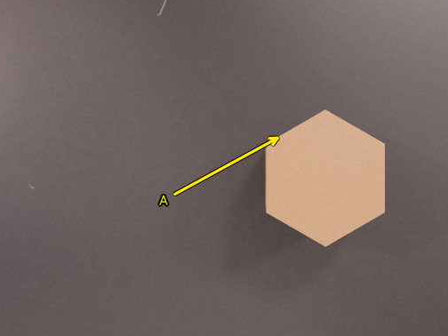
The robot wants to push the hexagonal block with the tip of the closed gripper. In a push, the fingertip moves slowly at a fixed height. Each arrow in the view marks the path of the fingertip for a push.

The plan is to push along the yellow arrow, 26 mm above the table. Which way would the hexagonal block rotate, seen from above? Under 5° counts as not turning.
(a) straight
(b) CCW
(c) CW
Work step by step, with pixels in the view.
The push goes from (174, 194) to (277, 138).
In the view, it goes mostly right.
The center of mass is at (319, 177).
The push's line passes above the center of mass.
Pushing right, above the center of mass, turns it clockwise.
Answer: c
